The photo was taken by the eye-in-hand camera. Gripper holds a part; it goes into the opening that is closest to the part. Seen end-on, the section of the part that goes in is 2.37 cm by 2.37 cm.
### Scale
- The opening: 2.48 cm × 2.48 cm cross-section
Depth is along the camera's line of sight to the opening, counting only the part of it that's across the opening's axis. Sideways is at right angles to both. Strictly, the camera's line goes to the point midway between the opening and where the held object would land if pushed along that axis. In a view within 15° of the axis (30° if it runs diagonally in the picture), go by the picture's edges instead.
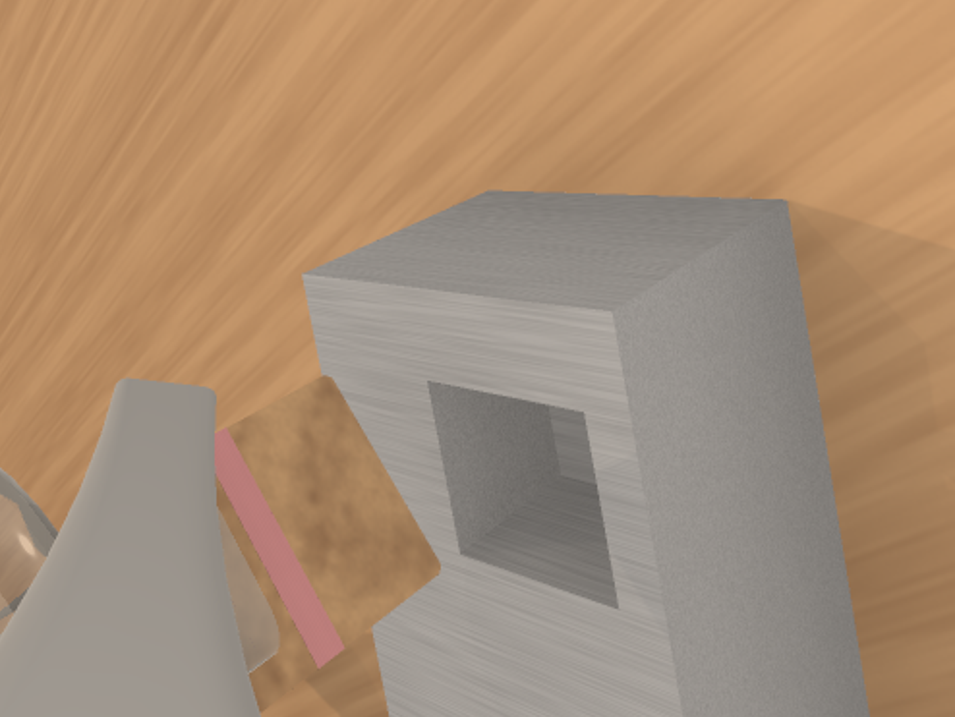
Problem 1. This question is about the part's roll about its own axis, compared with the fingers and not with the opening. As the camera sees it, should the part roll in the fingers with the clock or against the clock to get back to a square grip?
against the clock
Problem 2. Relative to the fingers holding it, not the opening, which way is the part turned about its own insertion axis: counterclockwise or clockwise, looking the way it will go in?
Clockwise
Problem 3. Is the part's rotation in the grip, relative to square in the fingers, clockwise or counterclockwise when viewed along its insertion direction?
Clockwise
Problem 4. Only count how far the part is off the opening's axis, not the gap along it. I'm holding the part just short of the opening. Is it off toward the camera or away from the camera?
It's off away from the camera.
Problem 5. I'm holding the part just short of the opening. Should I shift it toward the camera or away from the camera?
I should shift it toward the camera.
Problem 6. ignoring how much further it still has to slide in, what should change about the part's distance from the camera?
make it closer
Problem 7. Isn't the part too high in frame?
Yes
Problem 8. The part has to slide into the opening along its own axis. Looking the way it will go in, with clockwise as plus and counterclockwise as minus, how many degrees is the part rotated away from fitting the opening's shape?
-31.8°
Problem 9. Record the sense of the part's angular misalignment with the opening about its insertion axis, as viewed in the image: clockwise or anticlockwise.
anticlockwise
